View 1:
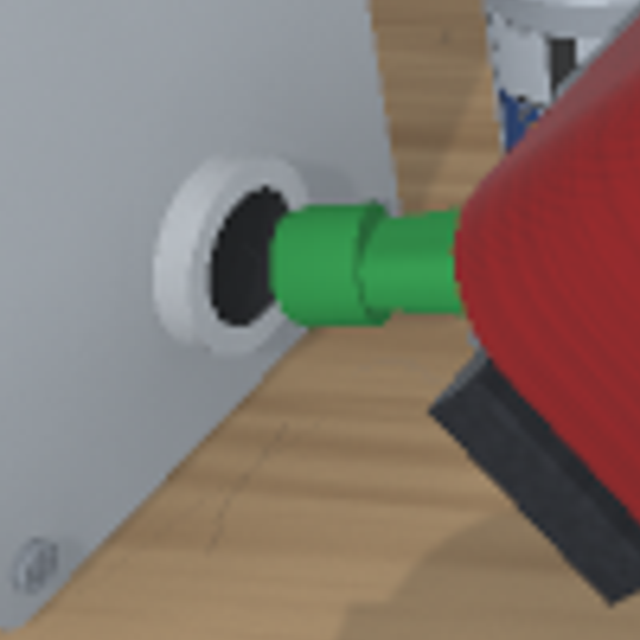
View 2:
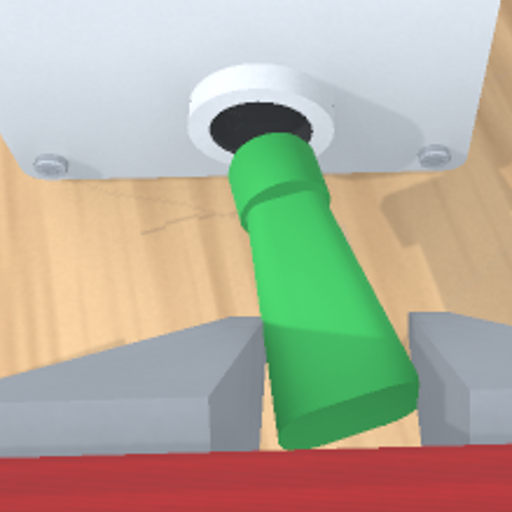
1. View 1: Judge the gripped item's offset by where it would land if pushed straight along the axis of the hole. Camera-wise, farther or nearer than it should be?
Farther
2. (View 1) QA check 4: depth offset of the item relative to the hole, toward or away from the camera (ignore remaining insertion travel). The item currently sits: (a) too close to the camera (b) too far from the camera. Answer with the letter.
b
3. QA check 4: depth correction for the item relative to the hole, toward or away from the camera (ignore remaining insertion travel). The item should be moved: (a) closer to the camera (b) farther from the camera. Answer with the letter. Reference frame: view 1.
a
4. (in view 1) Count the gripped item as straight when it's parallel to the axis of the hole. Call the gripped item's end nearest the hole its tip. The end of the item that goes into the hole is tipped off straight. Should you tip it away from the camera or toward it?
away
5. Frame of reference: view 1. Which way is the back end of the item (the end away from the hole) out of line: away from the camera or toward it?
Away from the camera
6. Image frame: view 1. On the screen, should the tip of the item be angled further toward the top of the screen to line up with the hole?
Yes
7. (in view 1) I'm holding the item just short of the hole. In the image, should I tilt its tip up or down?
Up
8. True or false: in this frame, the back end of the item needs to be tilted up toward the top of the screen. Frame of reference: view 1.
False
